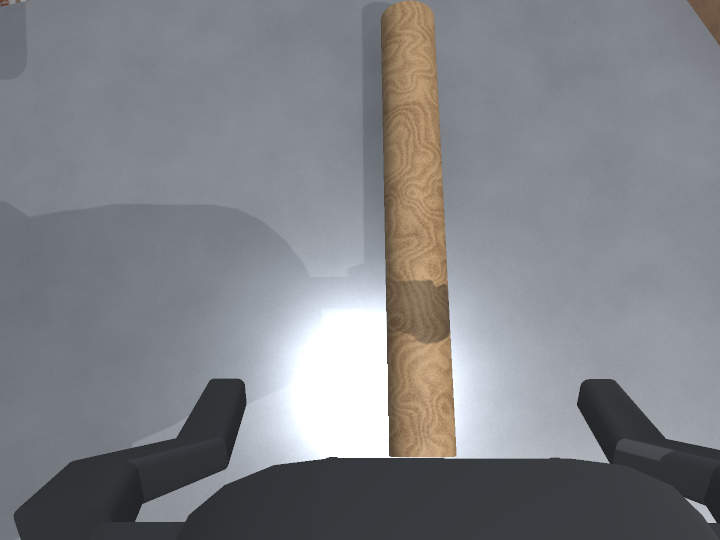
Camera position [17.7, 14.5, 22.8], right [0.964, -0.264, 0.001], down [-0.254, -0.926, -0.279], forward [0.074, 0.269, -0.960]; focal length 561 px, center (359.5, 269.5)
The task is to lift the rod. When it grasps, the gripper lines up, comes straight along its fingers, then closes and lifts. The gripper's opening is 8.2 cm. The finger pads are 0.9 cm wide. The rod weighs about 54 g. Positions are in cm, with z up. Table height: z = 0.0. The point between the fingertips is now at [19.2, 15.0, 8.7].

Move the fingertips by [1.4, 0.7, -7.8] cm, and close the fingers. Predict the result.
It's held firmly, and lifts cleanly.
